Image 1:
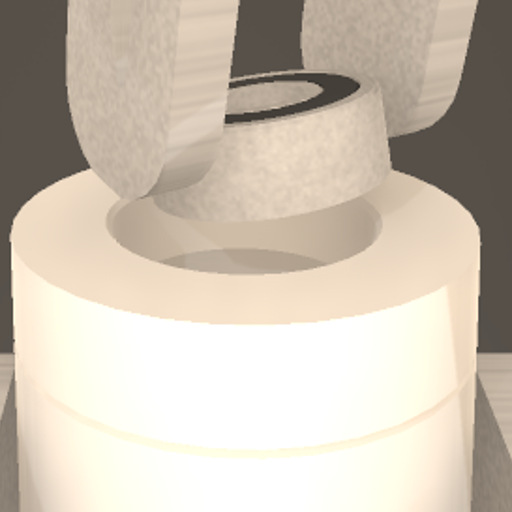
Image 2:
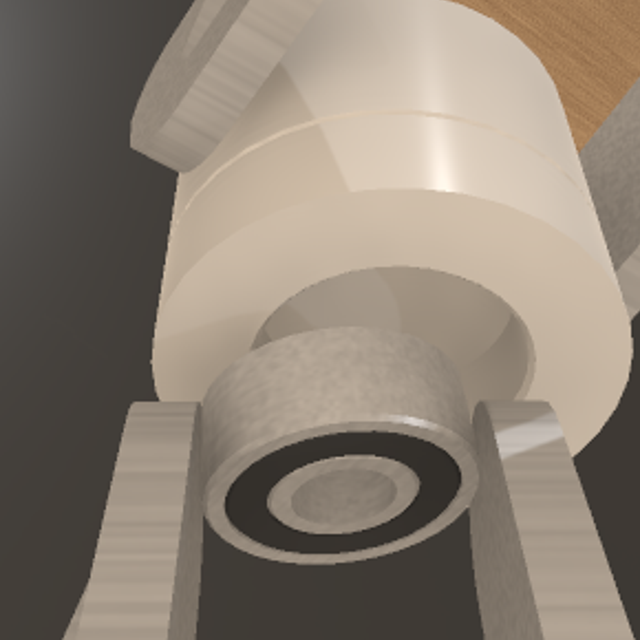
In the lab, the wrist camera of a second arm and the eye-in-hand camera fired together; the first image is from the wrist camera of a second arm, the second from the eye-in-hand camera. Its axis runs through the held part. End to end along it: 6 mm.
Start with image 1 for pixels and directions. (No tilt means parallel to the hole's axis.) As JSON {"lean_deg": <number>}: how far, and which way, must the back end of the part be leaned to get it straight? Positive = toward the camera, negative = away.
{"lean_deg": 2}
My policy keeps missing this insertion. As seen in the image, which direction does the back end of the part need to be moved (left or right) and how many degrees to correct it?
Right, 9 degrees
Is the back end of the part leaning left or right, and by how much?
Left, 9°
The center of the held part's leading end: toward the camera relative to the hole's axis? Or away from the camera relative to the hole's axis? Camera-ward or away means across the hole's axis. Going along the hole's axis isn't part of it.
Away
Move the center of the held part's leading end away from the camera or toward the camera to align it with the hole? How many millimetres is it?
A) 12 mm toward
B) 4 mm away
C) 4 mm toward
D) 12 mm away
C
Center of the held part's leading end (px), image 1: [270, 178]
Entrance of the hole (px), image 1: [243, 216]
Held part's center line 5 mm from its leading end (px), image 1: [261, 114]
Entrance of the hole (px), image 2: [391, 371]
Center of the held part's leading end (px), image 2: [332, 407]
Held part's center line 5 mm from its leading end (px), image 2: [341, 476]
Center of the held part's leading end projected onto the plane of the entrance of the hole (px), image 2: [332, 389]
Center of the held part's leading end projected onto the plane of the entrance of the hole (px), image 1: [270, 197]
